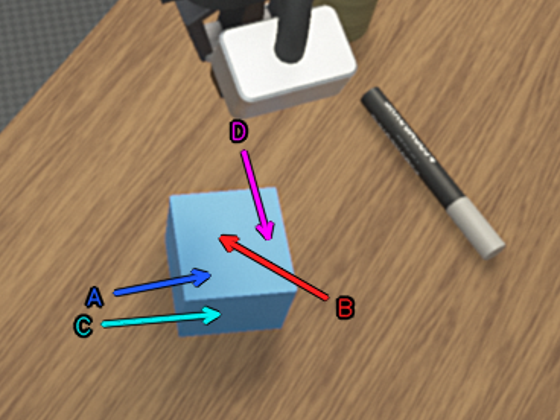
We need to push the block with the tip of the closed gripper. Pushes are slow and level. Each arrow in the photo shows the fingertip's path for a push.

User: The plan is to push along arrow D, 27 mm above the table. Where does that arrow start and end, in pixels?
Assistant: From [244, 152] to [268, 237]

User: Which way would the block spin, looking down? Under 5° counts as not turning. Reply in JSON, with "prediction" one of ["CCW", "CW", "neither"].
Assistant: {"prediction": "CW"}
